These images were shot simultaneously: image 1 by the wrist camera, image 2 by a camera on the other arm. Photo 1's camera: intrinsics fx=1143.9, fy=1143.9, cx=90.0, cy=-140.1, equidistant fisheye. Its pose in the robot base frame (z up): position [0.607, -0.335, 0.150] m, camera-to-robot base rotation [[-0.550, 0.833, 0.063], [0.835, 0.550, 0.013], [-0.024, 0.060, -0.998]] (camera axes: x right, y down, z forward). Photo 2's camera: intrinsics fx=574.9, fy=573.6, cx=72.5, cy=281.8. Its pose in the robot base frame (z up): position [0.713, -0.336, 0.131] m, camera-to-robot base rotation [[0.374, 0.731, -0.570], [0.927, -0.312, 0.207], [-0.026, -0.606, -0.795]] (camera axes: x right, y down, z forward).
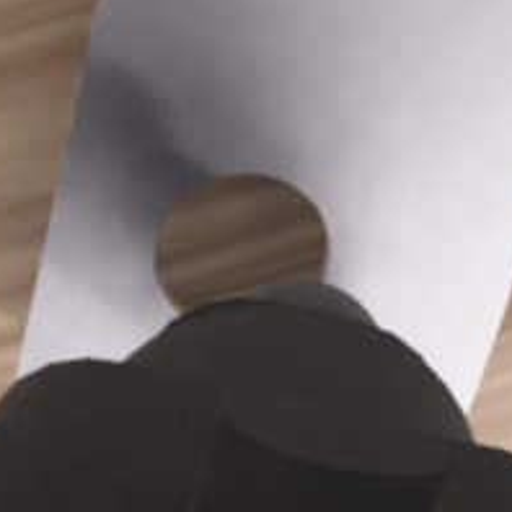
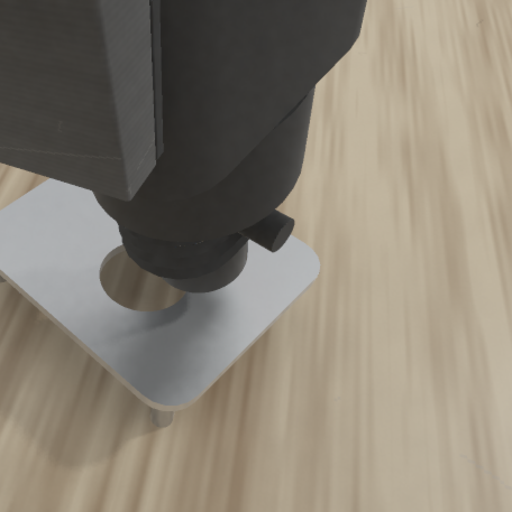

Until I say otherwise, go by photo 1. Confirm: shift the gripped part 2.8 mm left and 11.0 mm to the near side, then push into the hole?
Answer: Not yet. Swing the gripped part's back end 10° right and 9° to the far side, pivoting on its tip. Then make that move, and guide it straight in.
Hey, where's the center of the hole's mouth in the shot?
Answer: (242, 256)
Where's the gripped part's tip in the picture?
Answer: (297, 358)
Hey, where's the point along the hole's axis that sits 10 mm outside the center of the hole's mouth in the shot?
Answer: (251, 292)
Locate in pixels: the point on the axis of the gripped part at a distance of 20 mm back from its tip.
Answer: (283, 434)
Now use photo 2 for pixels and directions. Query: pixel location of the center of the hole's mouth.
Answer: (144, 274)
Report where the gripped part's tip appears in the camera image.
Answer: (199, 254)
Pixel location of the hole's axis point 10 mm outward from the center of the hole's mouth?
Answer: (147, 245)
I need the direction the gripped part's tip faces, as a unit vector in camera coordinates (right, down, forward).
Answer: [0.23, 0.49, 0.84]
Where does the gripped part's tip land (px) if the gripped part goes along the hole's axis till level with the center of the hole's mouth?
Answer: (194, 276)
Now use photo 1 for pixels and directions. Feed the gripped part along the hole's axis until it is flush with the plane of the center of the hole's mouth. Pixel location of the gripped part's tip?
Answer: (288, 328)
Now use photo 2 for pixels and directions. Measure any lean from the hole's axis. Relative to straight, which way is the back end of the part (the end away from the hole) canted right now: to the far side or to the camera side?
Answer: Camera side
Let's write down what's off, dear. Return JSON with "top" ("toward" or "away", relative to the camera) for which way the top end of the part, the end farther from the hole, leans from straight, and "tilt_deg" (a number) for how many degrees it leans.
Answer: {"top": "toward", "tilt_deg": 9}
